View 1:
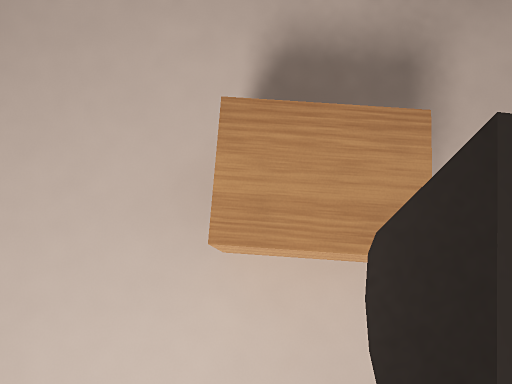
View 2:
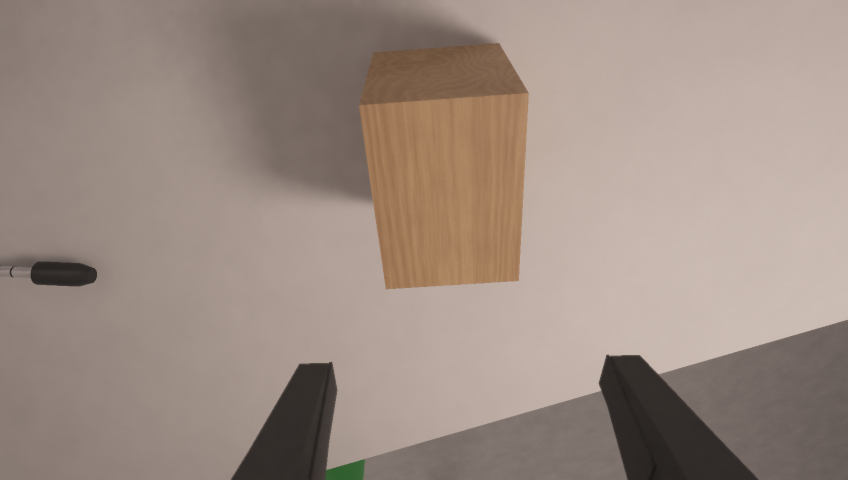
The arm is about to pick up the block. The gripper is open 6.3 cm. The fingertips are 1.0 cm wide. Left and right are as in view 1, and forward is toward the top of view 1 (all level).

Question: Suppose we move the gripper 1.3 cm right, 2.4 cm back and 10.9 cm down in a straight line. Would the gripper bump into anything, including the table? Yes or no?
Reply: Yes
